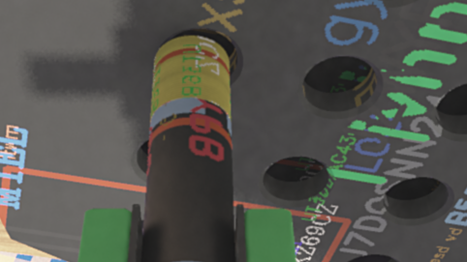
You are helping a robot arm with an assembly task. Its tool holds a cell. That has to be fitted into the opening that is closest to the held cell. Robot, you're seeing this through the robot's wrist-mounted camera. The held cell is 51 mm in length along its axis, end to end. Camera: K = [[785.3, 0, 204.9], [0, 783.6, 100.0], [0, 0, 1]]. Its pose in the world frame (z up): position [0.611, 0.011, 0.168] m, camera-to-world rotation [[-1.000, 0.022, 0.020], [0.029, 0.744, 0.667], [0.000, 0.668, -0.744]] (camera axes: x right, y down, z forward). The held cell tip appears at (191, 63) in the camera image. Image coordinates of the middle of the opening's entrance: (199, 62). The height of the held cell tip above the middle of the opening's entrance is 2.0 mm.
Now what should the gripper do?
Swing the cell's tail end 3° toward the camera, pivoting on its tip. Shift the cell 1.5 mm right and 1.5 mm away from the camera. Then slide it straight in.
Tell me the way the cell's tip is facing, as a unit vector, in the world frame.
[0.00, -0.05, -1.00]
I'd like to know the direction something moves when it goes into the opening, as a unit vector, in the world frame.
[0.00, 0.00, -1.00]
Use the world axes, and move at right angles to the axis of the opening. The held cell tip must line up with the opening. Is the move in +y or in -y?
+y
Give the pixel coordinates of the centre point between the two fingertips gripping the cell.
(189, 240)
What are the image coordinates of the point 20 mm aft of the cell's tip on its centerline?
(190, 140)
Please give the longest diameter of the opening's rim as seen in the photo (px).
76
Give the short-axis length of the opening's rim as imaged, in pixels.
59
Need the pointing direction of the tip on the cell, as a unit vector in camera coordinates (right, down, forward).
[0.00, -0.70, 0.71]
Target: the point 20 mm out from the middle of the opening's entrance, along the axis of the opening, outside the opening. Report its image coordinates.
(199, 134)
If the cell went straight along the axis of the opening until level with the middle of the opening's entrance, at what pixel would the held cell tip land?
(191, 56)
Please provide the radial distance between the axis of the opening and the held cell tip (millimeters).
2.2
